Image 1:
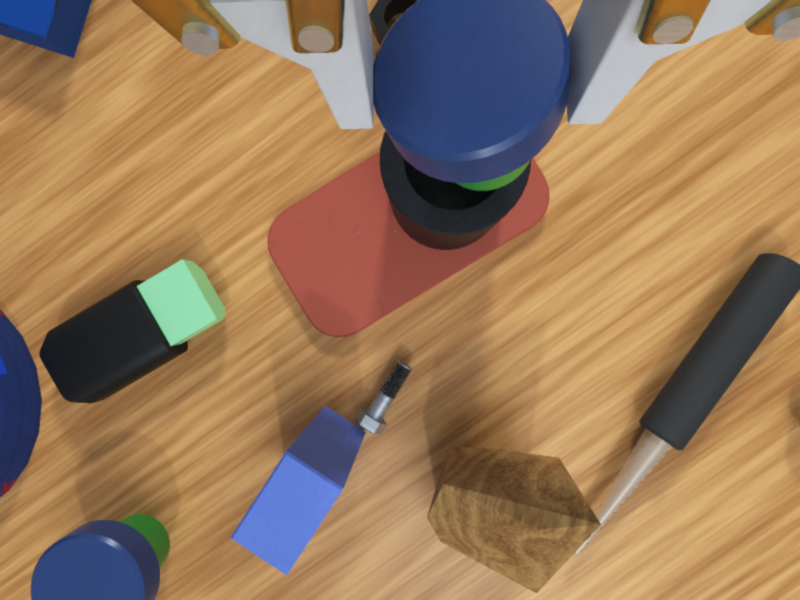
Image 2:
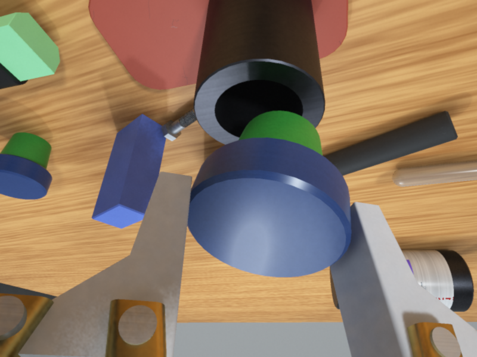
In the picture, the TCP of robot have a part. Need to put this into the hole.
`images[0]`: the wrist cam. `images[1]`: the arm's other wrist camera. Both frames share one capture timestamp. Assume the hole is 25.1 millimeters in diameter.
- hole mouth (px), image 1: (455, 158)
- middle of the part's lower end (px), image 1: (485, 145)
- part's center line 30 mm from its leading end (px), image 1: (465, 66)
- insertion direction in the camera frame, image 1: [0.04, -0.01, 1.00]
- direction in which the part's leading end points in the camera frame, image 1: [0.27, 0.18, 0.95]
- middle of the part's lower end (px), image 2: (280, 144)
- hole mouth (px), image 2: (258, 113)
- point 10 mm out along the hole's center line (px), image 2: (258, 141)
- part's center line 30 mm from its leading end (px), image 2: (263, 232)
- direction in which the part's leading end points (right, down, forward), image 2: [0.21, -0.69, 0.70]
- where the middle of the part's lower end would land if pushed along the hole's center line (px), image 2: (279, 117)
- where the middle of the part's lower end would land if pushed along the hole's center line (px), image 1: (480, 156)
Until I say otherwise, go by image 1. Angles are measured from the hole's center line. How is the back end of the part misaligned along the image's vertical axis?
Tilted up
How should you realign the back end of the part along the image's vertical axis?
Tilt it down
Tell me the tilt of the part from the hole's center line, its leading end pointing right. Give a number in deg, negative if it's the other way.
+13.5
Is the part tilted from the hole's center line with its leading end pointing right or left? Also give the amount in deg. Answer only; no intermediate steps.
right, 13.5 deg
